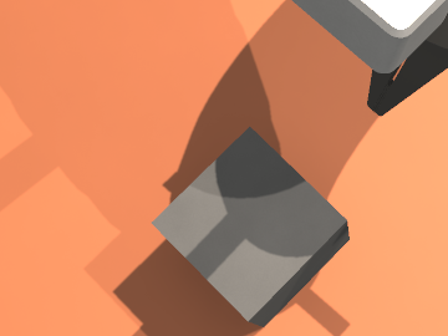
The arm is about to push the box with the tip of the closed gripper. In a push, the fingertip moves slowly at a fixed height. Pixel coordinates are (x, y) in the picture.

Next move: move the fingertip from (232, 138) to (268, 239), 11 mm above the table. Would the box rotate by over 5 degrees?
Yes
